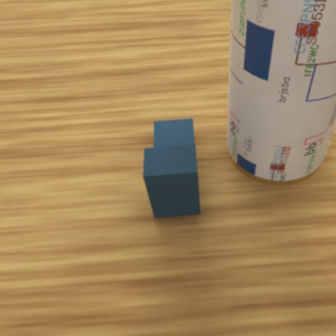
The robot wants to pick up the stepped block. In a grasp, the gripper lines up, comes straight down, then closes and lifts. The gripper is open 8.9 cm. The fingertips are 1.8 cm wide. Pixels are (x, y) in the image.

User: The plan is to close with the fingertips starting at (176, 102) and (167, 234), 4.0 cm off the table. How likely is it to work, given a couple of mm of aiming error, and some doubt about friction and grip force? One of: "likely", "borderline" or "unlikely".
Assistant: borderline
